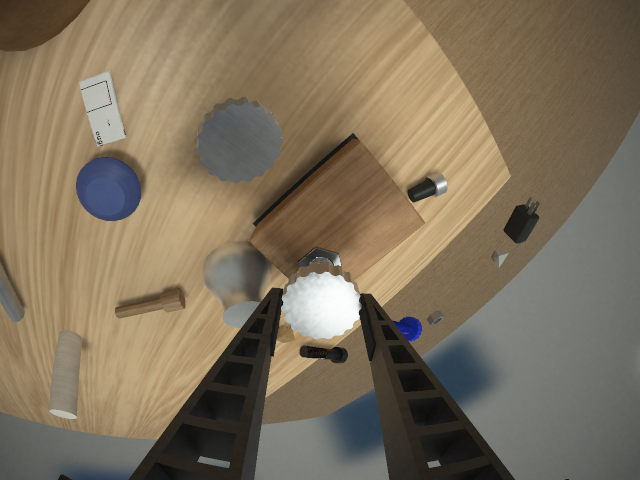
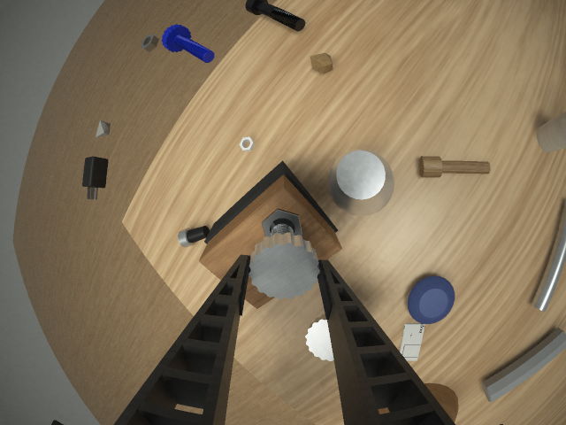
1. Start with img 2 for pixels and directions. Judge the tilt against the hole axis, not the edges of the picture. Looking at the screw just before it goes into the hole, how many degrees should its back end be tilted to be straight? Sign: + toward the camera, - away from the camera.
+3°
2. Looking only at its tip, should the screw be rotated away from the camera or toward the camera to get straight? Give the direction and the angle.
Away from the camera, 3°
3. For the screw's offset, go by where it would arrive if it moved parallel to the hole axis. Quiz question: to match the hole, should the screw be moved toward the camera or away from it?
Toward it
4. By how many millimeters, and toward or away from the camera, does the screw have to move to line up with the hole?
1.8 mm toward the camera.
